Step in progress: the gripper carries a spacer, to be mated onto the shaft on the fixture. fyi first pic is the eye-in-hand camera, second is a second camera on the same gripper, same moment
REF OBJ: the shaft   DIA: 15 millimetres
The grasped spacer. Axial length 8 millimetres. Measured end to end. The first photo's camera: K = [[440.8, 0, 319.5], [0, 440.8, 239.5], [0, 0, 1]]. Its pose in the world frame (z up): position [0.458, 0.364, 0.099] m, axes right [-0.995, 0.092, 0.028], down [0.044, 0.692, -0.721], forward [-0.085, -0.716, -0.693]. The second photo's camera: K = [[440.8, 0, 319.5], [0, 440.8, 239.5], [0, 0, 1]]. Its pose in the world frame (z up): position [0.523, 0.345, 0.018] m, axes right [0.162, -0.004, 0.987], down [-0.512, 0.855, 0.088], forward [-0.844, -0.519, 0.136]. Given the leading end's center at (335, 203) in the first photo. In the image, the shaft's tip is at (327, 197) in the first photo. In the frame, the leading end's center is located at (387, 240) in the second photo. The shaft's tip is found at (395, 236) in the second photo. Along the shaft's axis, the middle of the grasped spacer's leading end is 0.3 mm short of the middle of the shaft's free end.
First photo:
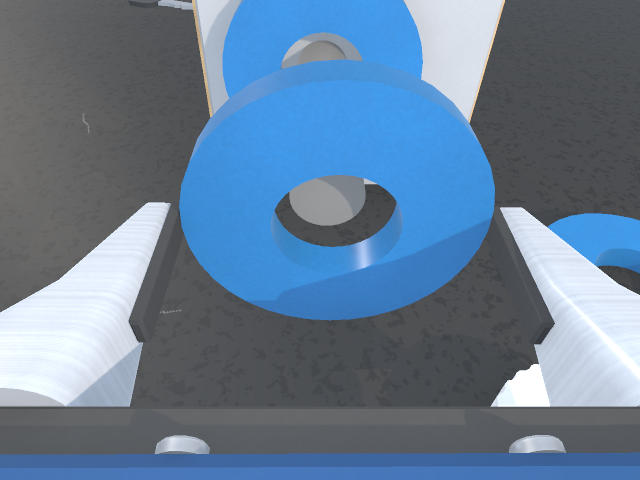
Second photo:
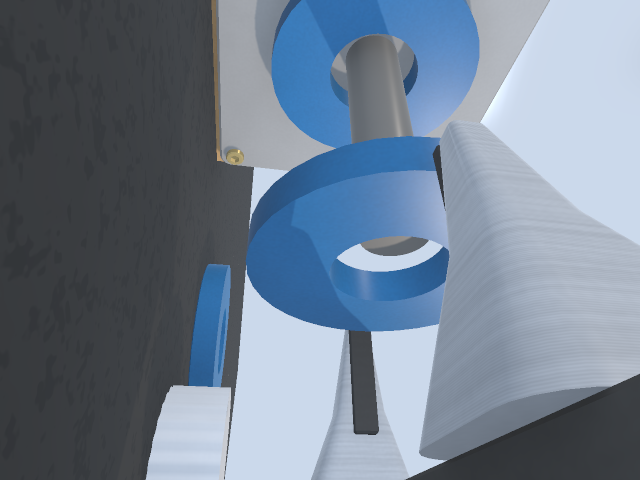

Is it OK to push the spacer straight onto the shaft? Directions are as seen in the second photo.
Yes. It's lined up and straight, so slide it straight on.
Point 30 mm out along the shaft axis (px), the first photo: (332, 324)
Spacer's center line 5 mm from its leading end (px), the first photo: (336, 219)
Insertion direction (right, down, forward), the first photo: [-0.01, -0.69, 0.72]
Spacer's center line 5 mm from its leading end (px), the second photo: (389, 261)
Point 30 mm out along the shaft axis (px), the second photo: (414, 382)
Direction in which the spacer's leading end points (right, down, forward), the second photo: [-0.01, -0.81, 0.58]
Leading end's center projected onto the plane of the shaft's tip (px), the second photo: (387, 239)
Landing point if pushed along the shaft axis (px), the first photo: (335, 202)
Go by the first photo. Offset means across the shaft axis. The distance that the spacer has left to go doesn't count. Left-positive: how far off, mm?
-1.4 mm
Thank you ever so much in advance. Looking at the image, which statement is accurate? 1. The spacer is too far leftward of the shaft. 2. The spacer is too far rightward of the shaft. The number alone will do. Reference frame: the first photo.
2
